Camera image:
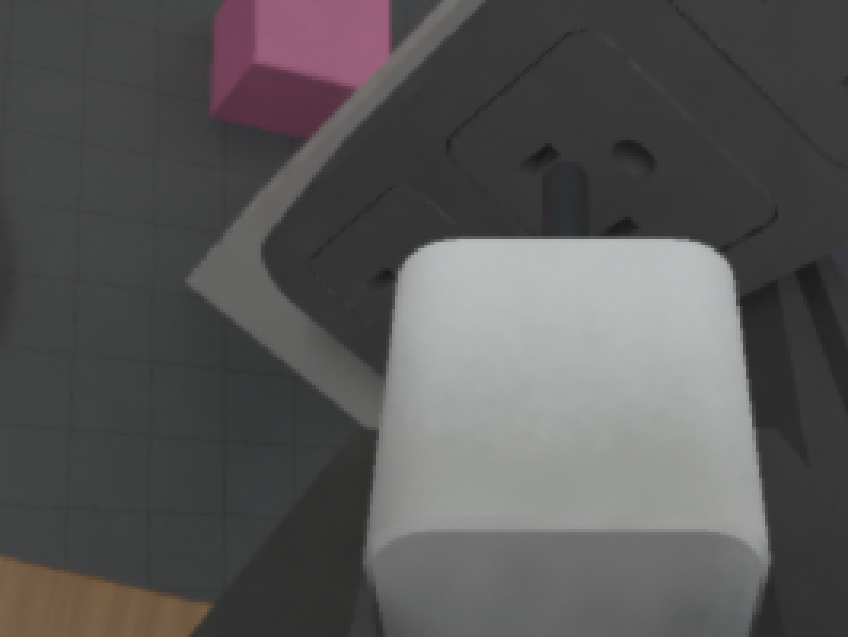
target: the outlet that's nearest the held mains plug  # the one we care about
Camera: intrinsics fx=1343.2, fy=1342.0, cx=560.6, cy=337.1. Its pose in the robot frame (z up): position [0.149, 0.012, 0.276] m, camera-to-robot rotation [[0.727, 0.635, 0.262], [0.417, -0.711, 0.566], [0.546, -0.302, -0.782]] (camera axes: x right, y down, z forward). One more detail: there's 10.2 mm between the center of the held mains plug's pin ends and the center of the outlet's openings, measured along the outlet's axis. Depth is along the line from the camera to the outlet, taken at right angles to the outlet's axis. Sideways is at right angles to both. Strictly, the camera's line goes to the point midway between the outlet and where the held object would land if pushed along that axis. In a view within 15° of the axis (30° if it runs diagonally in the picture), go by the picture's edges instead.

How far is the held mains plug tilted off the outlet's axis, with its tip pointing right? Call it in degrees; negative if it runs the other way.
-21
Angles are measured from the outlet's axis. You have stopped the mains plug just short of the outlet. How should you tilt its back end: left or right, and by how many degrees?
Left, 21°
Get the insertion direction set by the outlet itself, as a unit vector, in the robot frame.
[0.00, 1.00, 0.00]
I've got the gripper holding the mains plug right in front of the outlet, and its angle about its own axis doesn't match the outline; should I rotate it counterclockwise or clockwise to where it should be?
Rotate it 38° clockwise.
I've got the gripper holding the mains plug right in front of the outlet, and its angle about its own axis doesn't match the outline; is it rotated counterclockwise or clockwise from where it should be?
It's rotated 38° counterclockwise from where it should be.
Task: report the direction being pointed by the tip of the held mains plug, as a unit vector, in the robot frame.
[-0.27, 0.90, -0.33]
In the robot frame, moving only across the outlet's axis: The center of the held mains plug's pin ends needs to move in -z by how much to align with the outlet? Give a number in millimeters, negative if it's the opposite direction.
3
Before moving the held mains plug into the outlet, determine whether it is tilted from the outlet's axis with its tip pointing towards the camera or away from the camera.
away
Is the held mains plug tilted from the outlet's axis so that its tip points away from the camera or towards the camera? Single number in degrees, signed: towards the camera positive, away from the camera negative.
-15
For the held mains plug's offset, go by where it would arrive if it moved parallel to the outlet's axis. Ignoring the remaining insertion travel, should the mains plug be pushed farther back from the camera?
Yes.
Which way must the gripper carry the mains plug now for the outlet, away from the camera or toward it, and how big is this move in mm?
Away from the camera, 3 mm.
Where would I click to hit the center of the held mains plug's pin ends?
(565, 218)
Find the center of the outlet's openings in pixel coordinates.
(603, 179)
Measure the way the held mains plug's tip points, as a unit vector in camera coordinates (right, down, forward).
[0.00, -0.72, 0.69]
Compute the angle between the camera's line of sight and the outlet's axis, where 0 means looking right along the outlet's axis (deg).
49°
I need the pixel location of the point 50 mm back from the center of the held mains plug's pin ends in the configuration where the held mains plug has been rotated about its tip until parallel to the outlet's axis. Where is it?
(327, 596)
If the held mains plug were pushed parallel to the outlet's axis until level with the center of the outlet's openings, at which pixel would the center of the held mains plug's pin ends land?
(602, 158)
